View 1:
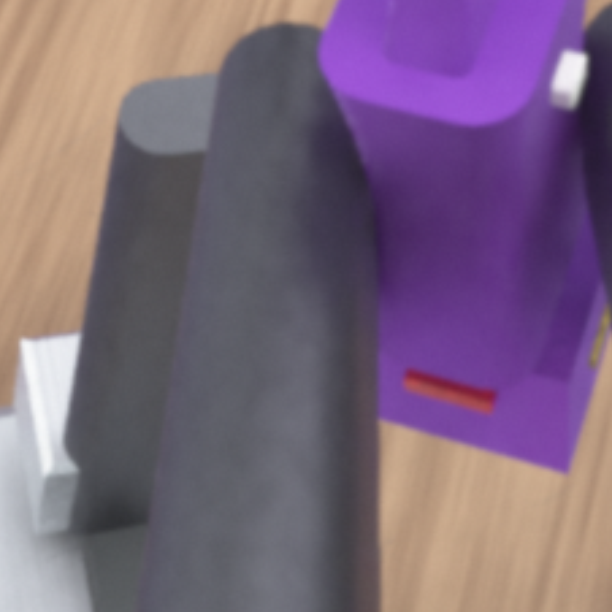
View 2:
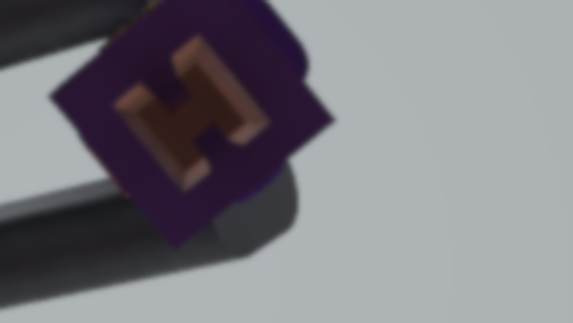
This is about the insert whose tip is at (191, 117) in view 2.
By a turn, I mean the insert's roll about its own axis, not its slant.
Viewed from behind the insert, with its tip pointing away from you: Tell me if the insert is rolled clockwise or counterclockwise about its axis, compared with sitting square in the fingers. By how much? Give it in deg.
22.1° clockwise
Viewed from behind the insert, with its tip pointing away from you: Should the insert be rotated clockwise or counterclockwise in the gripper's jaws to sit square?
Counterclockwise
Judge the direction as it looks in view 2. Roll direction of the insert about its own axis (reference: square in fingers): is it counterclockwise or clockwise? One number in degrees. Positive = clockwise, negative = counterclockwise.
-22.1
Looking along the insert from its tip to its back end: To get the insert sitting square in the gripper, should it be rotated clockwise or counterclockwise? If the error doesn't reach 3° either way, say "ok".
Clockwise
